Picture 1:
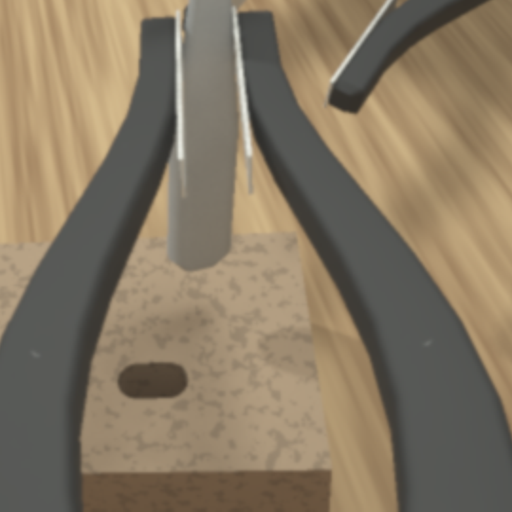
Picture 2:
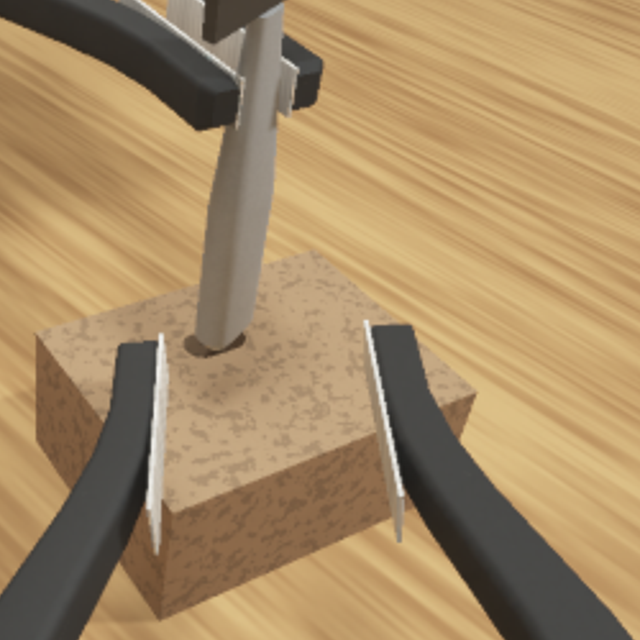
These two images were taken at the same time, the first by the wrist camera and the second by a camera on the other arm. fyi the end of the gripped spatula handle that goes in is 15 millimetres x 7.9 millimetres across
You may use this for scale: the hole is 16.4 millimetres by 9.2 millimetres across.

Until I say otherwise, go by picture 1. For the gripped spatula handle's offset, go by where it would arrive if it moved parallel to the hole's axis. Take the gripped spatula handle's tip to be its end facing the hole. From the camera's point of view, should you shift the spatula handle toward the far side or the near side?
The near side

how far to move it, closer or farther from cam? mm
closer, 16.9 mm

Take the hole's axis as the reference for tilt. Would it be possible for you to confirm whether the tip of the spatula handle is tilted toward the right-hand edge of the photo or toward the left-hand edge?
It is tilted toward the left-hand edge.

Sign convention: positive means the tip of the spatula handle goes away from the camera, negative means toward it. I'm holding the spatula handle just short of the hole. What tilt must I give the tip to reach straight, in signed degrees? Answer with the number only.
5.4

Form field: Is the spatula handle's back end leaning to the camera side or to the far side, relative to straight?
The back end leans 5.4° to the far side.

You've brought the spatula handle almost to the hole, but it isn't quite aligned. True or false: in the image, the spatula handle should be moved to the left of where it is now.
True

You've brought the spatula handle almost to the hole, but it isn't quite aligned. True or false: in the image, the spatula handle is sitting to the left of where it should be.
False

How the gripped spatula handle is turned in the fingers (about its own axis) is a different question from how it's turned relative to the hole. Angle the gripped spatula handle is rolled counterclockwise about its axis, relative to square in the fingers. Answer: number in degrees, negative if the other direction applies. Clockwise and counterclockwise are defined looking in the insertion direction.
+19.7

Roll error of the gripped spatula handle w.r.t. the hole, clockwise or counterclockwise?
counterclockwise

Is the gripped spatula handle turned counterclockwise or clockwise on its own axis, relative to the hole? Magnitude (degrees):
counterclockwise, 19.4 deg
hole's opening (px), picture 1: (152, 380)
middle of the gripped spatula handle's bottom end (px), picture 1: (198, 262)
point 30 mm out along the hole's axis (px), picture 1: (140, 298)
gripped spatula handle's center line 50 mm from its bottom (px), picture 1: (206, 81)
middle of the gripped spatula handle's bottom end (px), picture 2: (222, 336)
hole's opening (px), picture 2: (214, 341)
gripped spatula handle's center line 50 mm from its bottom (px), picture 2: (248, 143)
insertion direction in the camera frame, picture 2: [-0.07, 0.74, 0.66]
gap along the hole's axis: 18.9 mm
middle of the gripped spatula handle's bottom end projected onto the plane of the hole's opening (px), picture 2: (212, 401)
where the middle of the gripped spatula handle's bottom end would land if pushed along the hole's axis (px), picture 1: (202, 312)

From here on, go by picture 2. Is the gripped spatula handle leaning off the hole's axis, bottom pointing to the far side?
yes

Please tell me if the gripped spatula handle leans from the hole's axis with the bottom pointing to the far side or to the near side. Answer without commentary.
far side
